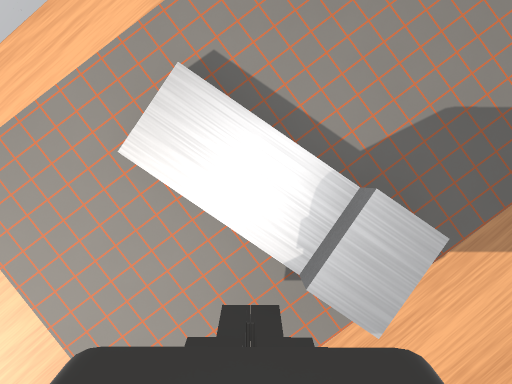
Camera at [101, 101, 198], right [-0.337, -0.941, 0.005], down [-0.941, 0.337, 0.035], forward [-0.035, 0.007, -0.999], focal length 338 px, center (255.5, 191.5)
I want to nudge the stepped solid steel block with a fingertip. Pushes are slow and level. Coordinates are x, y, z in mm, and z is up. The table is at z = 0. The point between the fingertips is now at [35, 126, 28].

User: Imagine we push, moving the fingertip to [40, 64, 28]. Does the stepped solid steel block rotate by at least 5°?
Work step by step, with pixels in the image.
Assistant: The push goes from [250, 319] to [363, 268].
In the image, it goes mostly right.
The center of mass is at [298, 210]. Projected to the push's height, it's at [302, 212].
The push's line passes below the center of mass.
Pushing right, below the center of mass, turns it counterclockwise.
Answer: Yes.
